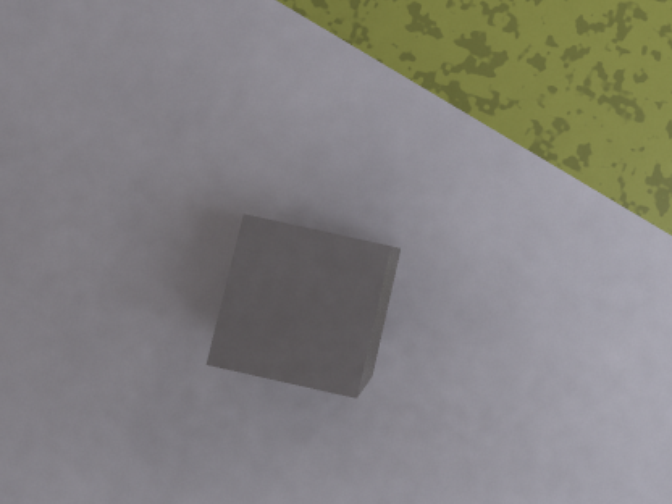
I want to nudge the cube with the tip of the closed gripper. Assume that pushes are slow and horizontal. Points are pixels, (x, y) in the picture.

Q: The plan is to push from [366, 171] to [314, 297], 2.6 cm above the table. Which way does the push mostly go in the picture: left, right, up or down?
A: down

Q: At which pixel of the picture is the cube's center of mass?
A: [312, 301]

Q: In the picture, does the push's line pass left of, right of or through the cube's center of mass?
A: Through it

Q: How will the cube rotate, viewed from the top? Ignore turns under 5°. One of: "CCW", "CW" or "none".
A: none
